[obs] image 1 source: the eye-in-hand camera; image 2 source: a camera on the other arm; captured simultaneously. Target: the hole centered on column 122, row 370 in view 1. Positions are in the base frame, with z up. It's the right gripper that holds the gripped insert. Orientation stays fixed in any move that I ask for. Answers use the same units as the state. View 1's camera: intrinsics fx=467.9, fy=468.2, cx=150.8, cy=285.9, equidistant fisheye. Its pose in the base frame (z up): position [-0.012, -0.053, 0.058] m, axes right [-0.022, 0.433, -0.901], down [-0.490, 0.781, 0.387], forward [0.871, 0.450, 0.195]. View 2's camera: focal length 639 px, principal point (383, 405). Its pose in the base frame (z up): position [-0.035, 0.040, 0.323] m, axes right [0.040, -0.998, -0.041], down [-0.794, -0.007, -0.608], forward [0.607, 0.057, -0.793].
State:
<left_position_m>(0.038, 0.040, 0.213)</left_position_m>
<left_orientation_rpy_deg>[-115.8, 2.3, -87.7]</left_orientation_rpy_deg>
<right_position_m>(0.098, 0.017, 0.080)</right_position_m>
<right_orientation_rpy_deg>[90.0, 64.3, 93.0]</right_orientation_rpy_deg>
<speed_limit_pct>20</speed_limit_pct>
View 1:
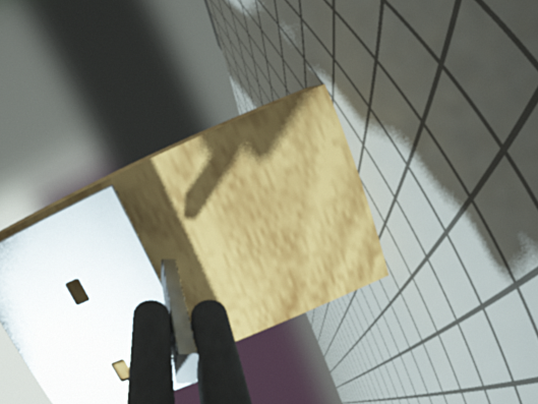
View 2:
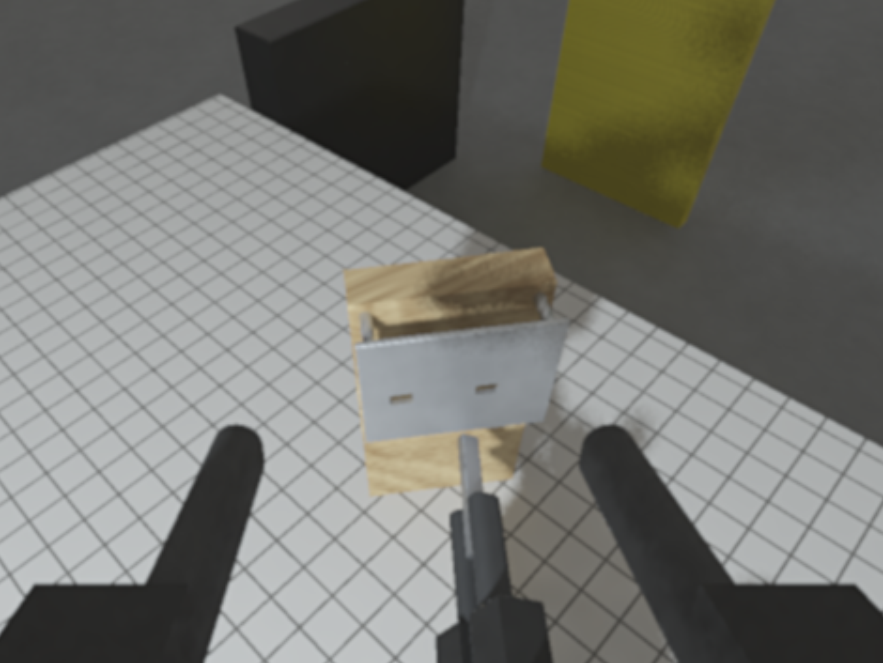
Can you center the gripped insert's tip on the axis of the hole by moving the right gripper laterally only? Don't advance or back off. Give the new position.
(0.093, 0.046, 0.113)

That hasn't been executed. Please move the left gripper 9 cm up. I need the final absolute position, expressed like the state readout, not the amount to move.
(0.038, 0.040, 0.303)
